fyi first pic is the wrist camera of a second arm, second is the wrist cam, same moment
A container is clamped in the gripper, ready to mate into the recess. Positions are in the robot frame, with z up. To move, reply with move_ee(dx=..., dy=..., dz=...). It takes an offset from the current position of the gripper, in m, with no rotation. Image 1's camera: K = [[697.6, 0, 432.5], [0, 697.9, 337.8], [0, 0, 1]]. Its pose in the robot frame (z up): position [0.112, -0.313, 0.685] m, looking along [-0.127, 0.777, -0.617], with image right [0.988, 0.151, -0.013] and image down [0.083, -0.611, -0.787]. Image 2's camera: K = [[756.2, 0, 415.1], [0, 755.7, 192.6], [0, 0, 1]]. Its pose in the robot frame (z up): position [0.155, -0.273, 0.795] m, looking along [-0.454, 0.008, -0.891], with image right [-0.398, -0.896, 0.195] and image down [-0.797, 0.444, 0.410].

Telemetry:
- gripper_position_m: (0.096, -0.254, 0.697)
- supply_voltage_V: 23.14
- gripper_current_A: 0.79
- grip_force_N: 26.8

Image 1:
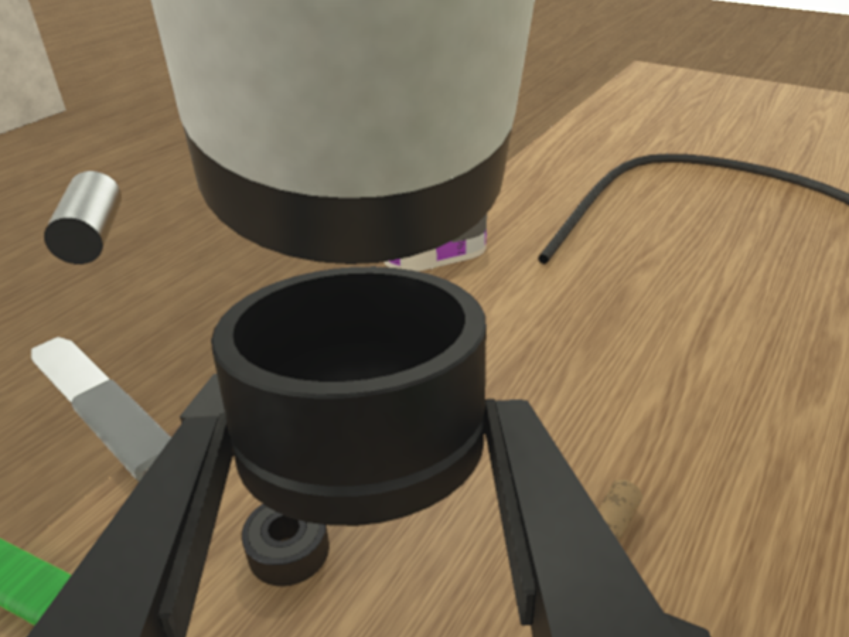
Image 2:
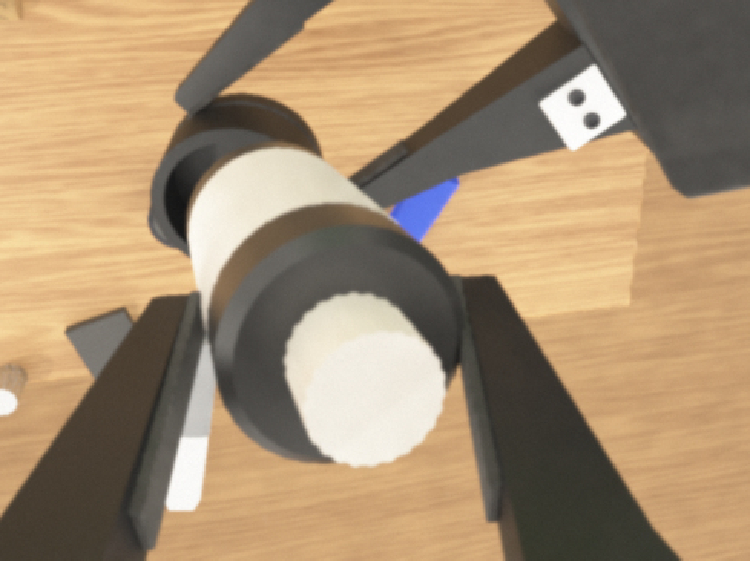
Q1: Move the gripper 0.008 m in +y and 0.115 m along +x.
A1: move_ee(dx=0.115, dy=0.008, dz=0.000)
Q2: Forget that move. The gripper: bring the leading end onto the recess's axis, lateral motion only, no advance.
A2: move_ee(dx=-0.007, dy=0.016, dz=-0.003)
